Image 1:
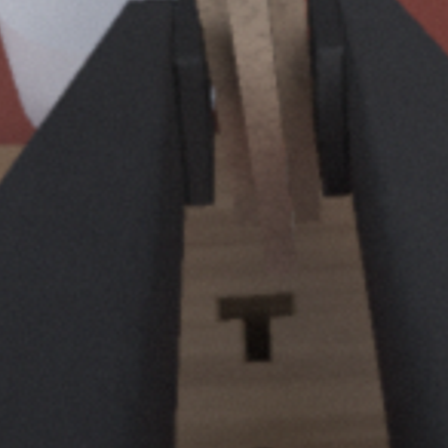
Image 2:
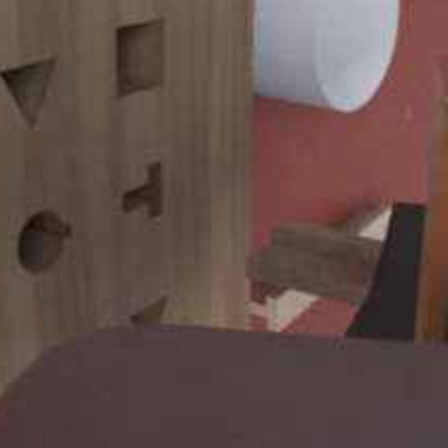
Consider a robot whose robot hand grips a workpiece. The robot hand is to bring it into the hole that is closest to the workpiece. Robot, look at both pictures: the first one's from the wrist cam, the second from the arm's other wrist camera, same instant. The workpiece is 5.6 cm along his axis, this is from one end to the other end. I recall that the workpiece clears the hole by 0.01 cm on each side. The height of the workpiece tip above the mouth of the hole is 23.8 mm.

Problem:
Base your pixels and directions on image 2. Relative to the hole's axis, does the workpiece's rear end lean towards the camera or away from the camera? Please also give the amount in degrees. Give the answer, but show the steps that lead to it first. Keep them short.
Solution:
If it were straight, the workpiece would be seen about 59° from end-on
It's seen about 58° from end-on
Its rear end leans 59 - 58 = 1° towards the camera, so its tip points away from the camera
Final answer: Towards, 1°
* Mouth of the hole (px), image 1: x=256, y=326
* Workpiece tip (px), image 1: x=280, y=237
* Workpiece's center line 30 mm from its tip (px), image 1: x=258, y=63
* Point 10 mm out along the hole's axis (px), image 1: x=253, y=288
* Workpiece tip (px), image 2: x=264, y=256
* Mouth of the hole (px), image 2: x=144, y=196
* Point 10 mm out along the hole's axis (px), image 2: x=194, y=210
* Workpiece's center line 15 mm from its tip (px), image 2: x=357, y=280
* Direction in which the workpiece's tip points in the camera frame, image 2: [-0.88, -0.19, 0.43]
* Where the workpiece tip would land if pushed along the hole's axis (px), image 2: x=138, y=219
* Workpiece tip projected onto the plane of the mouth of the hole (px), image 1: x=284, y=336
